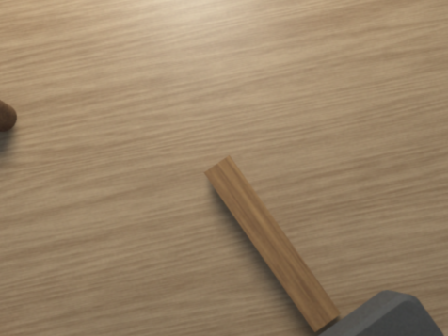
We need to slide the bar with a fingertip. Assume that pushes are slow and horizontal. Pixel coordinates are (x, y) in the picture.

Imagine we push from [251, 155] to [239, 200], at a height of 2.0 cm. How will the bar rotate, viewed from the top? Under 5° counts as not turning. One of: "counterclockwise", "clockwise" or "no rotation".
counterclockwise
